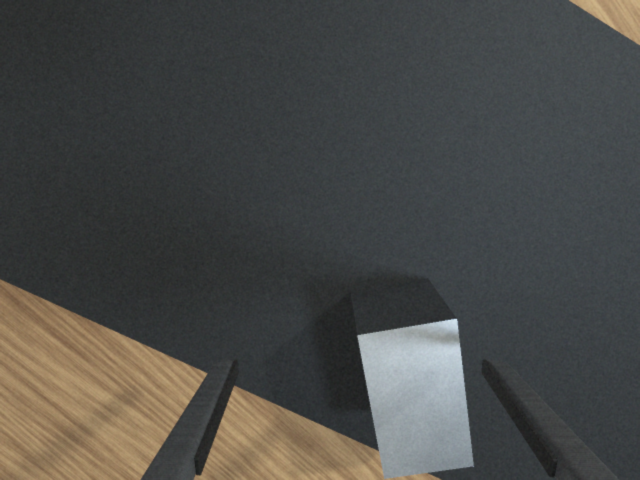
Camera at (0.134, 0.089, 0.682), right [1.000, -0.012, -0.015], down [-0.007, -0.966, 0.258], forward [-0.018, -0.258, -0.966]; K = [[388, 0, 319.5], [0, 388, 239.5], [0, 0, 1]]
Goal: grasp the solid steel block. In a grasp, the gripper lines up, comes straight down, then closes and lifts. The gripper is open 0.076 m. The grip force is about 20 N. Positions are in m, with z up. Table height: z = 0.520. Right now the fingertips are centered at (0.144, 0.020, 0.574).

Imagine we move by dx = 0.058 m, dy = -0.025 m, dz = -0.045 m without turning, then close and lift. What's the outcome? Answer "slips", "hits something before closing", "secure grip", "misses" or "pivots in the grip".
hits something before closing

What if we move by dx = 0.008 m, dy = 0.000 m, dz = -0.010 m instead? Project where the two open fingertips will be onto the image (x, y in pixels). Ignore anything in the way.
(269, 348) and (494, 348)

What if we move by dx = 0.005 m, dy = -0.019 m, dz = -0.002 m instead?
(257, 413) and (488, 413)

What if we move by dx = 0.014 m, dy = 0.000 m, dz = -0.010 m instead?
(284, 349) and (511, 349)
